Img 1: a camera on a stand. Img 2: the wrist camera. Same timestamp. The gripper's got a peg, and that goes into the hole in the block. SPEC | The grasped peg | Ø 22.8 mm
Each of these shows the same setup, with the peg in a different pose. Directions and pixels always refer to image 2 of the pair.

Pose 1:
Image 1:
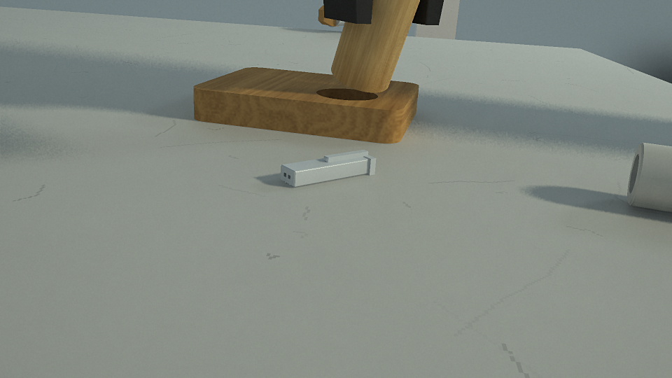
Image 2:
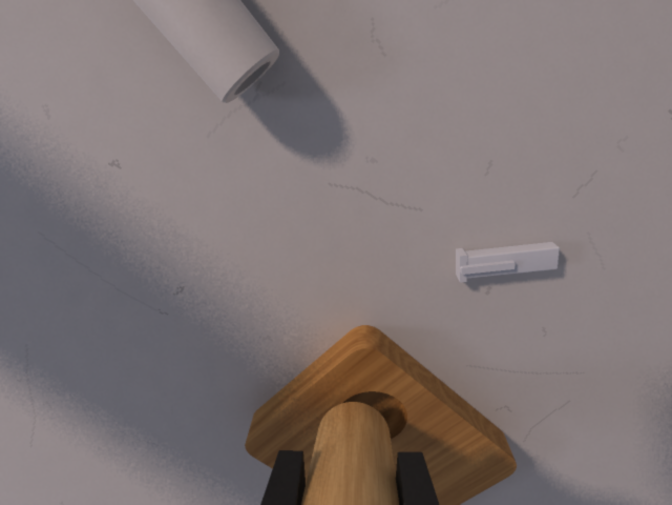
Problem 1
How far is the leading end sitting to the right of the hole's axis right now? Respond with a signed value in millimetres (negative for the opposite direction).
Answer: -6.0
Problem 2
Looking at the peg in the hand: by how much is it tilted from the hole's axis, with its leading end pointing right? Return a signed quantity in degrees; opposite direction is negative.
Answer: +0.8
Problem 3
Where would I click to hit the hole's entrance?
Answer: (371,418)
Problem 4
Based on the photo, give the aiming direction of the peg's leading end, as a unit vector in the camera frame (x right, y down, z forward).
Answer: [0.04, -0.07, 1.00]

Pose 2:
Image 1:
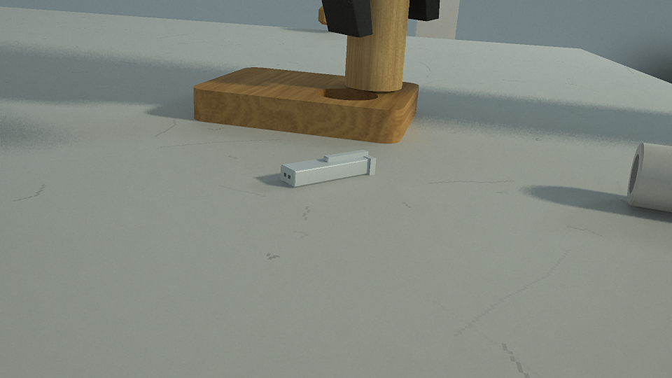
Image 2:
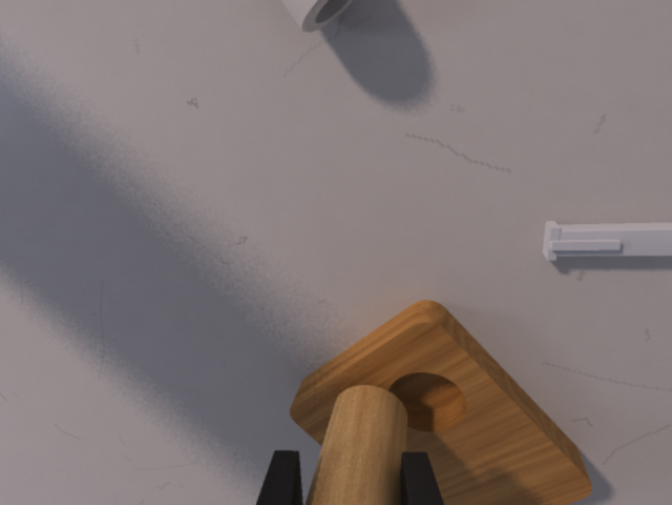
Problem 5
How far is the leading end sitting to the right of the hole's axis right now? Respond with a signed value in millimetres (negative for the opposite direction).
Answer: -16.1
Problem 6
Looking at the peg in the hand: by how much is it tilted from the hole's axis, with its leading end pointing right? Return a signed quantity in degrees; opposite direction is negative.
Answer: -1.0
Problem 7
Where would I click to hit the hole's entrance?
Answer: (425,403)
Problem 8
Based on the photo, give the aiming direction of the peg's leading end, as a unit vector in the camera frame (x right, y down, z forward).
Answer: [0.19, -0.41, 0.89]

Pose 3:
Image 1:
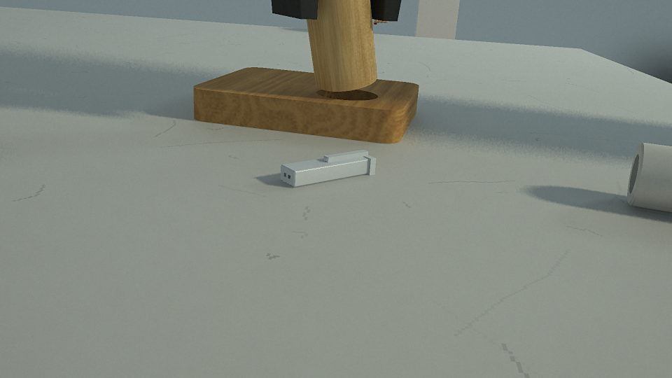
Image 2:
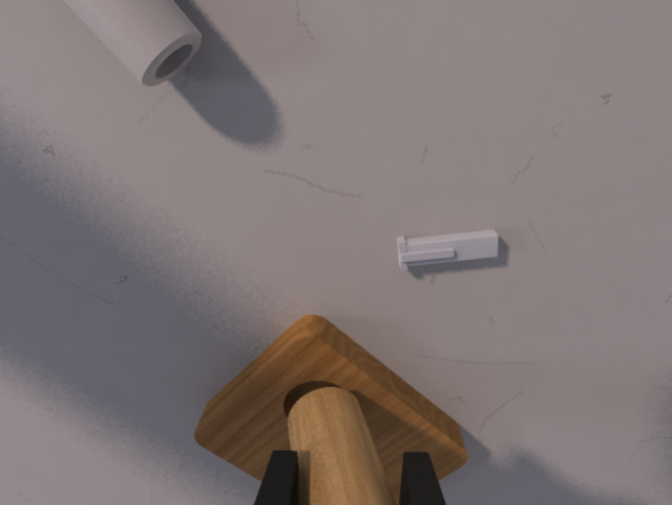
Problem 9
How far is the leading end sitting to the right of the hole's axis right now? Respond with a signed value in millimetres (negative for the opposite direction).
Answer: +2.0
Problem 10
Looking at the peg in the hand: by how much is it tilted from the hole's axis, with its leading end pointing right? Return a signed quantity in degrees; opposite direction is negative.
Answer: -13.8
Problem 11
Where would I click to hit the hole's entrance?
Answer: (319,408)
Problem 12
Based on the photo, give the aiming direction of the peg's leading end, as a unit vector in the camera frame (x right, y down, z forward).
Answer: [-0.23, -0.36, 0.90]

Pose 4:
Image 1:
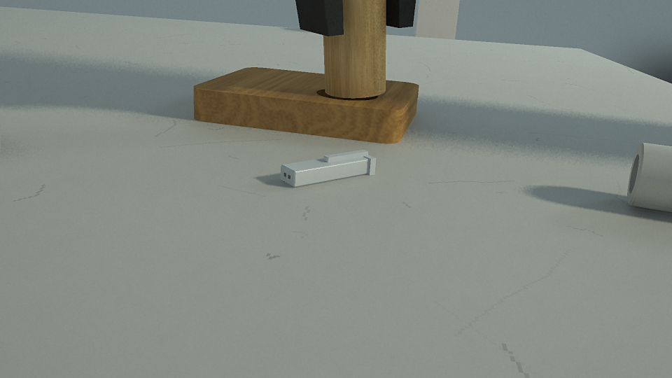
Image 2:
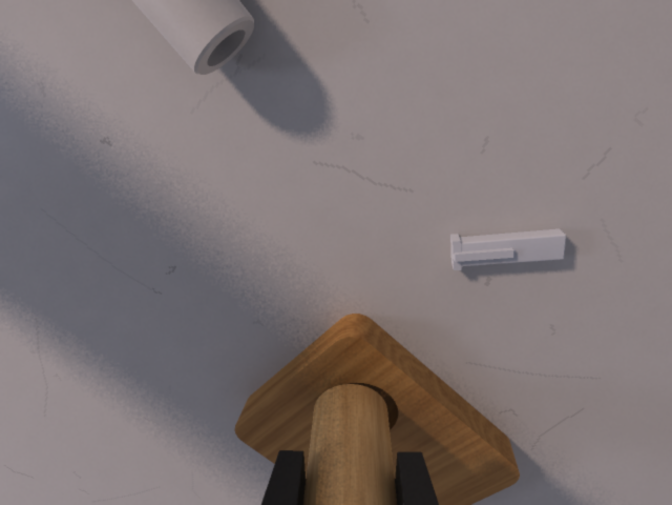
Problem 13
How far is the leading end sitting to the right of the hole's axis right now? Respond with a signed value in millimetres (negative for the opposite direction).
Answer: -3.1
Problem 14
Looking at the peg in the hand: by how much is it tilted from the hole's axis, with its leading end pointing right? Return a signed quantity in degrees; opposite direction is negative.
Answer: -6.1
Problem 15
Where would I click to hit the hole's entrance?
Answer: (360,411)
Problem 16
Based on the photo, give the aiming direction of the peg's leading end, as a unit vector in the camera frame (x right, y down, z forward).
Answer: [0.01, -0.43, 0.90]
